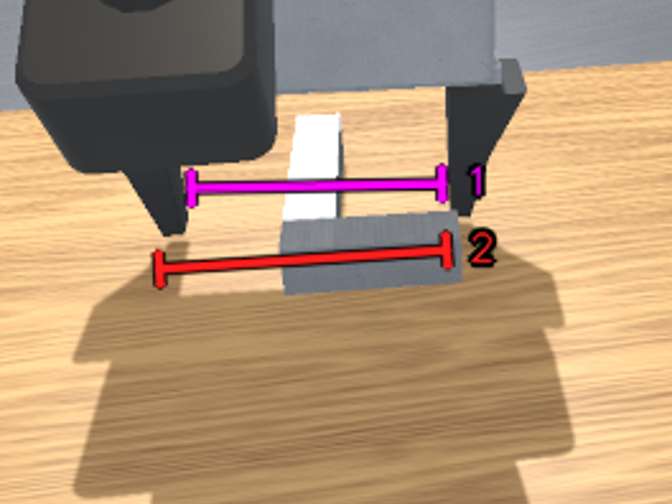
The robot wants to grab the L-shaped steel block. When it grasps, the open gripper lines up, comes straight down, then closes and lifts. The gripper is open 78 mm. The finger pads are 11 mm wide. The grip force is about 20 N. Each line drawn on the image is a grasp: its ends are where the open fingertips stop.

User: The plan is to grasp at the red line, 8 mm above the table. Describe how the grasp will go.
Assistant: A finger hits the L-shaped steel block on the way in.
